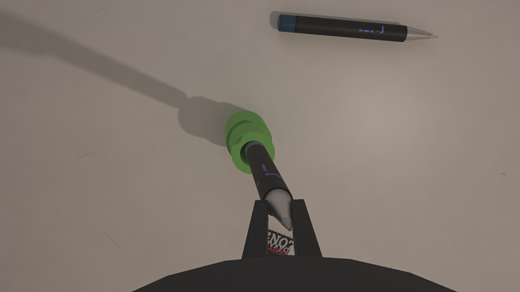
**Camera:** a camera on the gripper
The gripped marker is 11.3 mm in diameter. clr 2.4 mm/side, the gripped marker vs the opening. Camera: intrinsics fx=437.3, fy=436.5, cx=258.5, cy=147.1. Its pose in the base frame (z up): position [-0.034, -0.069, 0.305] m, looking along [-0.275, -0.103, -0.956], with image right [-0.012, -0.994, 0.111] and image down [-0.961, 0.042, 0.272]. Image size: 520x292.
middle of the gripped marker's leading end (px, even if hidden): [255, 150]
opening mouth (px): [253, 153]
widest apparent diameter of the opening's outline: 27 px
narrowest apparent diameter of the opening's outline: 25 px
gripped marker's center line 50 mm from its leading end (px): [265, 174]
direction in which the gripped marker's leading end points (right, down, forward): [-0.10, -0.20, 0.97]
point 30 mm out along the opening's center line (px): [258, 169]
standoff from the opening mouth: 17.6 mm
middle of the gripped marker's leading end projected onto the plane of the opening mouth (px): [252, 142]
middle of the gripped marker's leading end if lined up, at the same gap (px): [256, 162]

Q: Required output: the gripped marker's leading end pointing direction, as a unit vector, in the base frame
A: [-0.07, -0.01, -1.00]

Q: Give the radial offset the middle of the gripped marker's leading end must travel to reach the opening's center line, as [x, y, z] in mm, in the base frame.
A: [-7.0, -0.6, 0.0]

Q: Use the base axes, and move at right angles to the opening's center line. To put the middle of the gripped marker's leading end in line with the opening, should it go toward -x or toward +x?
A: -x

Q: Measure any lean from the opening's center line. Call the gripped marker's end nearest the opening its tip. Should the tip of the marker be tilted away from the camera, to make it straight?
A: No

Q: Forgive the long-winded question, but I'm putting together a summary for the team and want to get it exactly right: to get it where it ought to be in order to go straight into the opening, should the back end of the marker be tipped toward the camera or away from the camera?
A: Away

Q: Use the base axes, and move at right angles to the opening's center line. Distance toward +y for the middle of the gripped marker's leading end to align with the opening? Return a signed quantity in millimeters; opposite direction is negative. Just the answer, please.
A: -0.6

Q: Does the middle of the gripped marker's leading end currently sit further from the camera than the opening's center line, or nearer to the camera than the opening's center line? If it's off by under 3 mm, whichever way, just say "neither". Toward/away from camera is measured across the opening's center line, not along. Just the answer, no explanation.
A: nearer
